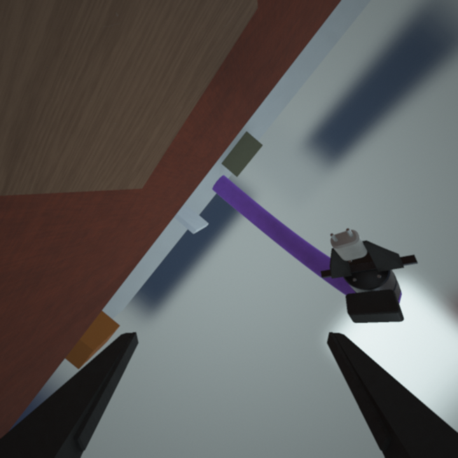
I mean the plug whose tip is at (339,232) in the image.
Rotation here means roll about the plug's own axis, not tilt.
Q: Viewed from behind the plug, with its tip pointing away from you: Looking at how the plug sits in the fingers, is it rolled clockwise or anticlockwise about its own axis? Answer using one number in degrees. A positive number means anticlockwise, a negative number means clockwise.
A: -3
